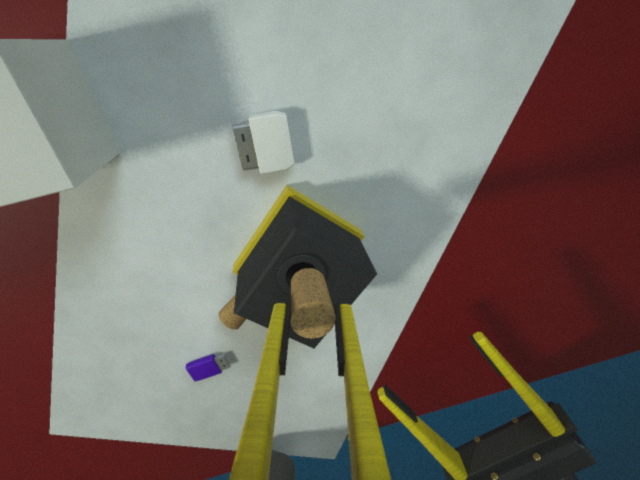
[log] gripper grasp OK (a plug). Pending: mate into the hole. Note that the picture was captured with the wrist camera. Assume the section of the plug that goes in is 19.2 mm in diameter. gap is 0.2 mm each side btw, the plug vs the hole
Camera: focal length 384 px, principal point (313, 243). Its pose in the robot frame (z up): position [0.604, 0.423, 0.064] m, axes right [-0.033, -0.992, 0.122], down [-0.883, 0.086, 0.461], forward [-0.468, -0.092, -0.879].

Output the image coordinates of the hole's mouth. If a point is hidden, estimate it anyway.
(301, 276)
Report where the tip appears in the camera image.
(308, 283)
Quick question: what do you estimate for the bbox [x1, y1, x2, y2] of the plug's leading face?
[290, 268, 325, 297]
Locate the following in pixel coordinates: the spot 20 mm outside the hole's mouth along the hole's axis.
(305, 296)
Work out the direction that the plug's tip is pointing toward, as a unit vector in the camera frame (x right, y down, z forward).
[-0.09, -0.44, 0.89]
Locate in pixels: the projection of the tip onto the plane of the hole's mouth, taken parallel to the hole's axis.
(303, 260)
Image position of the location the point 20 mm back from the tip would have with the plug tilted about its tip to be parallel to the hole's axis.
(312, 306)
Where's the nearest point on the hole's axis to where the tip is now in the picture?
(306, 299)
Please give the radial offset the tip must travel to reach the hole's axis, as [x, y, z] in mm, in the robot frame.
[-10.6, 1.5, 0.0]
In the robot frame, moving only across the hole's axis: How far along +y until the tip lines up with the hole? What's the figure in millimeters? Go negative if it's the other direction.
1.5
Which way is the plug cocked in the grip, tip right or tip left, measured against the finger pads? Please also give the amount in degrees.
5° left
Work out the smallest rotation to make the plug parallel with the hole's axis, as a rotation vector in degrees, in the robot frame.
[2, -2, 0]
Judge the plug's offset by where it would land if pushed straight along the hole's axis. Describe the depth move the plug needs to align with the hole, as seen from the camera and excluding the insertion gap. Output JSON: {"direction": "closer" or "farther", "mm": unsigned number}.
{"direction": "farther", "mm": 10.3}
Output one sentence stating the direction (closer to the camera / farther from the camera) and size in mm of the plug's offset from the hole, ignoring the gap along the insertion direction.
The plug is 10.3 mm closer to the camera.
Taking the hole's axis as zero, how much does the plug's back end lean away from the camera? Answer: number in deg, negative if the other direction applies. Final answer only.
-2
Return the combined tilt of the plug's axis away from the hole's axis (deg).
3
